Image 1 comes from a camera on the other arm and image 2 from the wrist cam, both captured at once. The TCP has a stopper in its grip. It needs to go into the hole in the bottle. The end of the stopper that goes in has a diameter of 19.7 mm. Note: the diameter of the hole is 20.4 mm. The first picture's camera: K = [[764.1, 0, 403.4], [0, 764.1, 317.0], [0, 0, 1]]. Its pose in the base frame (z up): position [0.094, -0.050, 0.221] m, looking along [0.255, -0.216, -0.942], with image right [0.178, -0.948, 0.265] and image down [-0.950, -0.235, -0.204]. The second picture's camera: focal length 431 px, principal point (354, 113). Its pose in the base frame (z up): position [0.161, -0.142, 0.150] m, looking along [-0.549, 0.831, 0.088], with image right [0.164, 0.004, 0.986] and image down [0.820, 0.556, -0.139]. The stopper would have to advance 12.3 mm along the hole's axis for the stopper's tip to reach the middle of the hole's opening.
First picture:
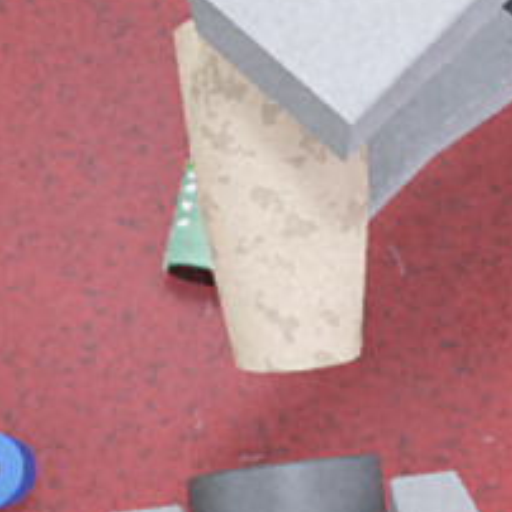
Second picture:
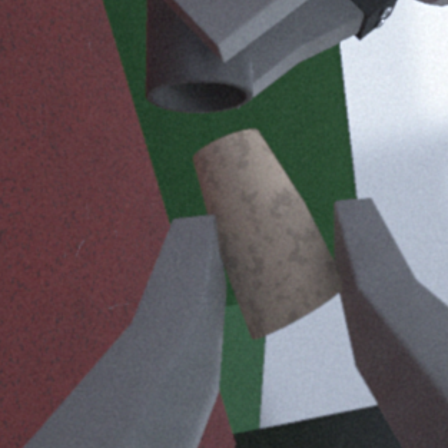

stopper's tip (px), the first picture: (298, 358)
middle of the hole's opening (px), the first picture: (285, 466)
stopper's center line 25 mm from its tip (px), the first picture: (279, 146)
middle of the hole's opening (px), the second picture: (201, 98)
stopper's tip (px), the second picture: (226, 145)
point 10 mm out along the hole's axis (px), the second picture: (202, 140)
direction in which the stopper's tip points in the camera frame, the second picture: [-0.45, -0.87, 0.19]
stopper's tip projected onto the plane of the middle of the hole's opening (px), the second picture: (224, 92)
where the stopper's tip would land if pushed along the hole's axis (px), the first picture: (308, 461)
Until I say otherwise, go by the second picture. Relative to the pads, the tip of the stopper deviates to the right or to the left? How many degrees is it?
left, 20°
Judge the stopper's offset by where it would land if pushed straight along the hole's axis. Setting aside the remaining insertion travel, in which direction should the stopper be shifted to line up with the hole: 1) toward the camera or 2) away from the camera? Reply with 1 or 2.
2
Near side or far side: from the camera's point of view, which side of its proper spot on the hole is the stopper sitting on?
Near side
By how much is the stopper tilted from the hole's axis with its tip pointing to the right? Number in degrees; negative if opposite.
-20
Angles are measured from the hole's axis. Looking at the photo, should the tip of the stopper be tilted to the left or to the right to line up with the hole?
To the right.
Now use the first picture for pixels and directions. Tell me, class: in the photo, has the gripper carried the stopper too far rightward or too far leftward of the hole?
It has carried it too far rightward.
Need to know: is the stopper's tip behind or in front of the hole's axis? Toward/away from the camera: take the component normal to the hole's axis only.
in front
